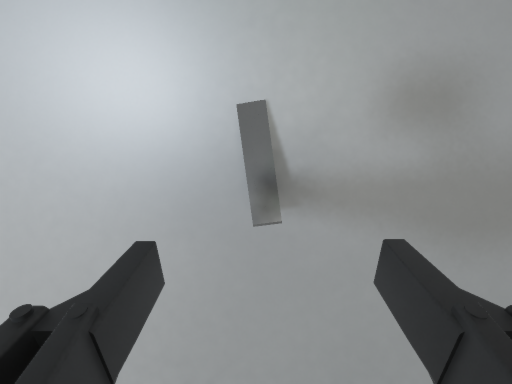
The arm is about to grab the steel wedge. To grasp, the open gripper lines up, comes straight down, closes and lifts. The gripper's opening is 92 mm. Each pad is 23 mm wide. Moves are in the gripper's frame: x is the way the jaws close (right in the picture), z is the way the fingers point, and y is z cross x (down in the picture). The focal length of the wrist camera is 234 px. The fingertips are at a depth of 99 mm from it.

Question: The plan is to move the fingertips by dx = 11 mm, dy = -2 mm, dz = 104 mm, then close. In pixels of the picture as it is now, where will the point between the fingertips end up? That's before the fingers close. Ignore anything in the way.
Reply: (277, 177)

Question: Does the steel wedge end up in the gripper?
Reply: Yes

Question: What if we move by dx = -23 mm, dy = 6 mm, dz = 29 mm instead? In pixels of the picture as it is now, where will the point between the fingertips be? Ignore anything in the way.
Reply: (224, 236)

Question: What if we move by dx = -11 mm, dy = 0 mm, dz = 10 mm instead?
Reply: (243, 249)

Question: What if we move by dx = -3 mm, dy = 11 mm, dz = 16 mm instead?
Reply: (261, 259)

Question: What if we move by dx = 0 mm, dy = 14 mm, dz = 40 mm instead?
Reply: (266, 238)
